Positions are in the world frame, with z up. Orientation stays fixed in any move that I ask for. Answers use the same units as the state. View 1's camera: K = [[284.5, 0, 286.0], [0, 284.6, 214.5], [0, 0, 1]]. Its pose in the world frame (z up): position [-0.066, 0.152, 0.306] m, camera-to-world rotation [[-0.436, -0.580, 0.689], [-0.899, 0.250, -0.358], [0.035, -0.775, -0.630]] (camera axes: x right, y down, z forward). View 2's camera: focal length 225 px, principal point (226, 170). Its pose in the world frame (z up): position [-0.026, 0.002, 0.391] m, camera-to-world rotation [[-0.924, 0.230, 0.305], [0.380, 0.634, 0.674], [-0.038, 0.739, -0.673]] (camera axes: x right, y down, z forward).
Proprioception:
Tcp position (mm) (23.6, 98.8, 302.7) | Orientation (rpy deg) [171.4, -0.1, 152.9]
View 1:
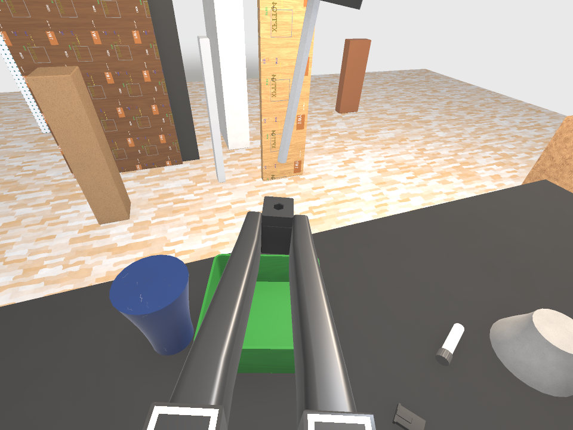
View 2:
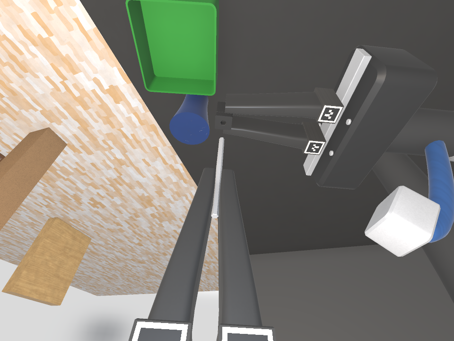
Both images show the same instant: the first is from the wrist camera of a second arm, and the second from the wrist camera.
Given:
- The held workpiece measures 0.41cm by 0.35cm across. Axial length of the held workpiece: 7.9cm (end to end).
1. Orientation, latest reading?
[171.4, -0.1, 152.9]

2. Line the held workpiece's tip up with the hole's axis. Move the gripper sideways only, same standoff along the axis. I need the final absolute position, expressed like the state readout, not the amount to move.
(23.5, 98.9, 302.7)

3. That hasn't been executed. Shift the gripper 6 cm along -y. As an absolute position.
(23.6, 38.8, 302.7)
